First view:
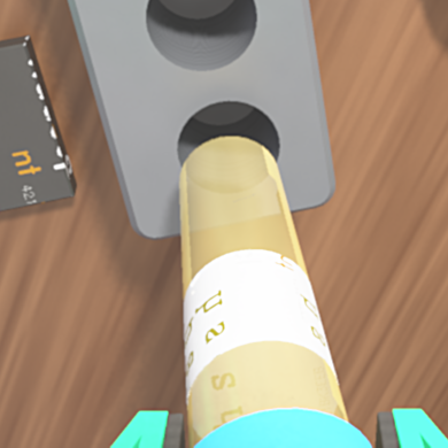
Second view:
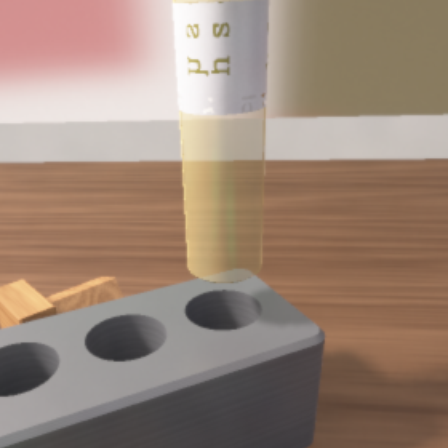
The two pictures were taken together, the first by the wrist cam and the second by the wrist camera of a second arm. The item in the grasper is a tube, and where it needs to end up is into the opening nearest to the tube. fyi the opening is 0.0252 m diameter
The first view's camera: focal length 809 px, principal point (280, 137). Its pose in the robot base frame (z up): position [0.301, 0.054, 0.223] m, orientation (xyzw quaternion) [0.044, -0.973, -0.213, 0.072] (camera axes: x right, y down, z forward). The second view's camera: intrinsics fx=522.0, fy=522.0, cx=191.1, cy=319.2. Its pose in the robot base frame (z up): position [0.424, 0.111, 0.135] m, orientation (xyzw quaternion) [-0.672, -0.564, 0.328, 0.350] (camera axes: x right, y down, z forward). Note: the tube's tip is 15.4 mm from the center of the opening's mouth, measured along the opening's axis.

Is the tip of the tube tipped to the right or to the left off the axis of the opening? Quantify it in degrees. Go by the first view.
0°
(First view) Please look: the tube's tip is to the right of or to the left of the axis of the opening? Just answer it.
left
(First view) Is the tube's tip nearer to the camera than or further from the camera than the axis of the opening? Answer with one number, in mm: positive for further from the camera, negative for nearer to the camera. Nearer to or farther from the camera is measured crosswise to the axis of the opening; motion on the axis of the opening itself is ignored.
0
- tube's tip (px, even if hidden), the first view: (229, 179)
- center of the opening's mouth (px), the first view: (229, 148)
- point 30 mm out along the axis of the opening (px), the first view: (238, 210)
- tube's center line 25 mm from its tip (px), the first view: (238, 238)
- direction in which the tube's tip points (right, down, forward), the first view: [-0.13, -0.42, 0.90]
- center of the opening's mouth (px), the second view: (223, 308)
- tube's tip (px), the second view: (224, 267)
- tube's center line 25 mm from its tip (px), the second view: (223, 188)
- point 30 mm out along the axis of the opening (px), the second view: (221, 222)
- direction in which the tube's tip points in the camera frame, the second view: [0.05, 0.84, 0.53]
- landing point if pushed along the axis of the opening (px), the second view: (225, 310)
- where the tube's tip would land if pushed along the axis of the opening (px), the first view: (225, 150)
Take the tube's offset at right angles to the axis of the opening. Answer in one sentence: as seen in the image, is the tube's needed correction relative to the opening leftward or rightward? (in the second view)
Its needed correction is leftward.
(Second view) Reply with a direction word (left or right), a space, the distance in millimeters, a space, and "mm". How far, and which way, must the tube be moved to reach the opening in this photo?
left 1 mm
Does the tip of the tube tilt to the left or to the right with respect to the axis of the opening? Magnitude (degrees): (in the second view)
0°
